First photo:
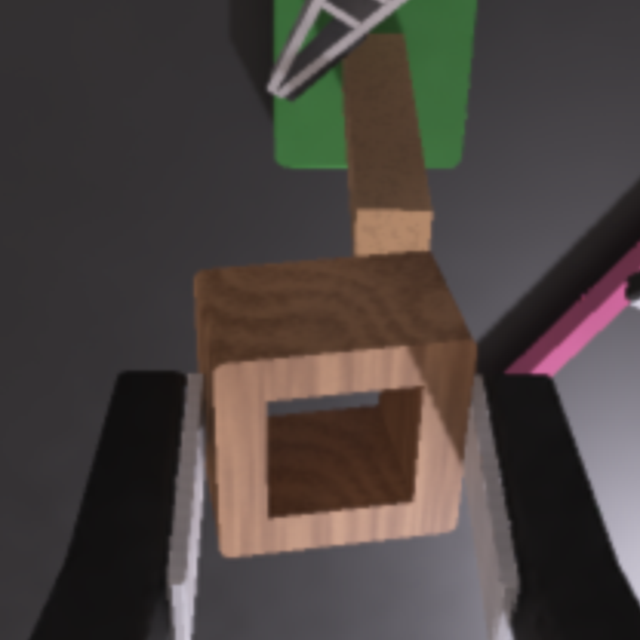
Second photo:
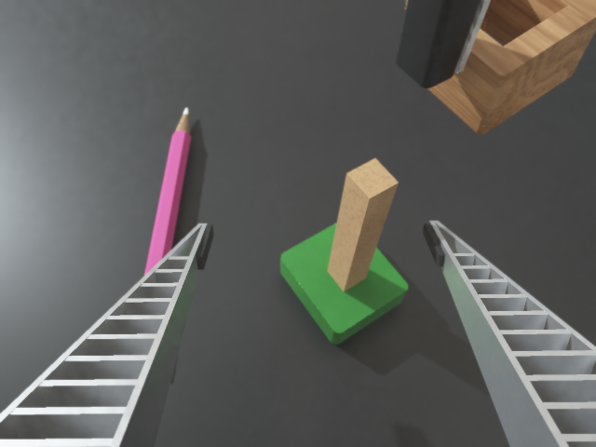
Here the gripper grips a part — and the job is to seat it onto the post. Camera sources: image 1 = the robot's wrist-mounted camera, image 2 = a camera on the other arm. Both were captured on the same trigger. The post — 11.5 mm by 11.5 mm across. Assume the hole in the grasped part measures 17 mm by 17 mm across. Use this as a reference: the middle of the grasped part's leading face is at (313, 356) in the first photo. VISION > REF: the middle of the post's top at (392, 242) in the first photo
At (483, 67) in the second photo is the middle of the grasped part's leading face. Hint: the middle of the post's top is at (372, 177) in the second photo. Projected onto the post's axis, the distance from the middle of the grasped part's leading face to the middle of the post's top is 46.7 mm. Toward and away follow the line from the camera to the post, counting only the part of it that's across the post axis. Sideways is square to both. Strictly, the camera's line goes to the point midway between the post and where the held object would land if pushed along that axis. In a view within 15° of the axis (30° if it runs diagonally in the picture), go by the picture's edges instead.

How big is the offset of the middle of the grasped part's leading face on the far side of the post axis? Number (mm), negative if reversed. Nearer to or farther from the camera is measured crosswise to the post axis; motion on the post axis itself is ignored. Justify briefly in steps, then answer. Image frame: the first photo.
The first photo: leading end at (313, 356), post at (392, 242)
The second photo: leading end at (483, 67), post at (372, 177)
Let g be the gap along the axis, d the offset away from the first photo's camera, and s the offset to the right in the first photo
s ≈ -11.7 mm
In the first photo it looks 12.5 mm out along the axis: 0.53 g + 0.85 d + 0.05 s = 12.5
In the second photo it looks 18.1 mm across the axis (right is positive): -0.82 d - 0.57 s = 18.1
Solving: g = 47.0 mm, d = -13.9 mm
Final answer: -13.9
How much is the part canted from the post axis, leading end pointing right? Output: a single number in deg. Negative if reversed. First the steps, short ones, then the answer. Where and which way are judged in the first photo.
Leading end at (313, 356)
10 mm back along its center line: (328, 407)
If it were straight, that would be at (313, 408)
The difference has a component of 14.8 px right
At about 8.71 px/mm, that's 14.8 / 8.71 = 1.7 mm
Its back end leans asin(1.7 / 10) = 10° that way, so its leading end points left
Final answer: -10
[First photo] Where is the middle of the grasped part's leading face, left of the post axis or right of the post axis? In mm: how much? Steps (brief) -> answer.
Leading end at (313, 356), post at (392, 242)
Gap along the axis ≈ 46.7 mm
Pushed straight on, it lands at (309, 169)
Its miss has a component of 77.6 px left
Scale that way ≈ 6.62 px/mm
Offset = 77.6 / 6.62 = 11.7 mm
Final answer: left, 11.7 mm
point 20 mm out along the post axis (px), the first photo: (400, 316)
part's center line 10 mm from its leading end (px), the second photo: (493, 34)
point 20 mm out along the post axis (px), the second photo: (384, 133)
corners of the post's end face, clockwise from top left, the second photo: (346, 173), (375, 158), (398, 182), (369, 198)
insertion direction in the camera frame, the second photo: [-0.04, 0.54, 0.84]
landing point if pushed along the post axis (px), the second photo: (430, 188)
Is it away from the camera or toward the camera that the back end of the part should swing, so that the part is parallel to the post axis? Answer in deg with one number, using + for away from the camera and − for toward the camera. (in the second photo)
8
